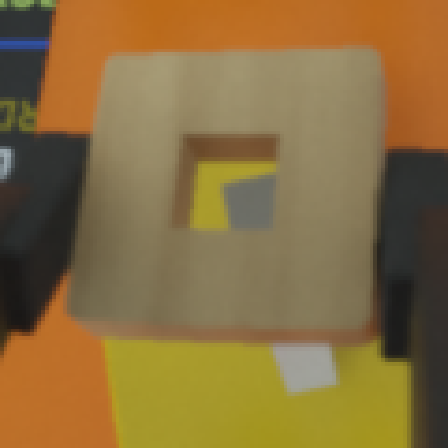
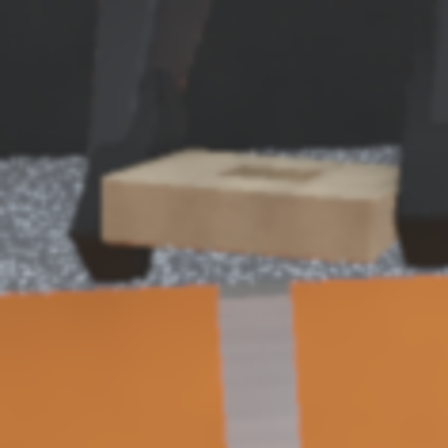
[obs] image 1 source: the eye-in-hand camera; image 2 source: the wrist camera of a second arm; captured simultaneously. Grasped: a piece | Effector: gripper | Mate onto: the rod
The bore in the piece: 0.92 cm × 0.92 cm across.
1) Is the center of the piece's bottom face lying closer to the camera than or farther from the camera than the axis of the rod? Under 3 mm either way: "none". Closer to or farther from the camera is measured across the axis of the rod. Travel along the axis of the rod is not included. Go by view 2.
none
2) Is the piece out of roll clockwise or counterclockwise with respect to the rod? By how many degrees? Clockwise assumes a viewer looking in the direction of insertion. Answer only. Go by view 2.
16° clockwise
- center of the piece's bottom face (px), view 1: (240, 206)
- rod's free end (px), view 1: (263, 208)
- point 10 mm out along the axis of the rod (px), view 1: (251, 166)
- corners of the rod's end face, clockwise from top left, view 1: (220, 184), (292, 168), (307, 234), (233, 250)
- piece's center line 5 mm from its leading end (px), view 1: (228, 185)
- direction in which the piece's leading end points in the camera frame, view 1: [0.16, 0.56, 0.81]
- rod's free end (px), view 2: (254, 289)
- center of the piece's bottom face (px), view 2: (269, 231)
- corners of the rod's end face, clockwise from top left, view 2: (219, 284), (289, 280), (291, 295), (217, 299)
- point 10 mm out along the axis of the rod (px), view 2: (248, 193)
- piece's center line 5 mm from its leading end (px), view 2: (271, 183)
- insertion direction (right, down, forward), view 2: [0.04, 0.98, 0.20]
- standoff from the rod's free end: 5.6 mm
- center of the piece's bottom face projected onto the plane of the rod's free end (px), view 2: (273, 285)
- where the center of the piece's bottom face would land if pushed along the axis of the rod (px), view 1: (247, 228)
